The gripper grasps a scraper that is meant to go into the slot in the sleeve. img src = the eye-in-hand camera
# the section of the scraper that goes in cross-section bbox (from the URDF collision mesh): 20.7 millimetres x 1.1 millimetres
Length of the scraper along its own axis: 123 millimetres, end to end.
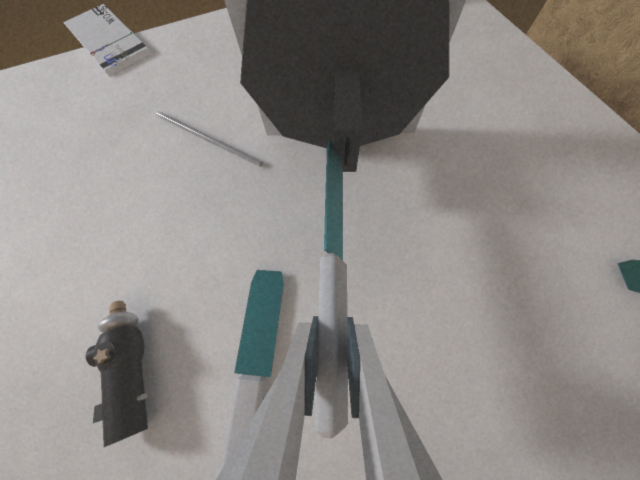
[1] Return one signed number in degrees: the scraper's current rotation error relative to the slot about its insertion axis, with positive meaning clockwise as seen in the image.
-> -21
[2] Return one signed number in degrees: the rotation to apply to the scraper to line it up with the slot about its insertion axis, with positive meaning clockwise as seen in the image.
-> 21
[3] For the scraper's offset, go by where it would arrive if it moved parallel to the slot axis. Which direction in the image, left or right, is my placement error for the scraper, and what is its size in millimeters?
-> Left, 5.9 mm
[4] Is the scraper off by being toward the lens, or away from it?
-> Toward the lens, 4.4 mm.
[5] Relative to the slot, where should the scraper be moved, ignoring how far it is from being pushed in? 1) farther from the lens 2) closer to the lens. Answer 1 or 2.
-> 1
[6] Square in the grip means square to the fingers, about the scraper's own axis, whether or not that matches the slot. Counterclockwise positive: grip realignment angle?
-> -21°
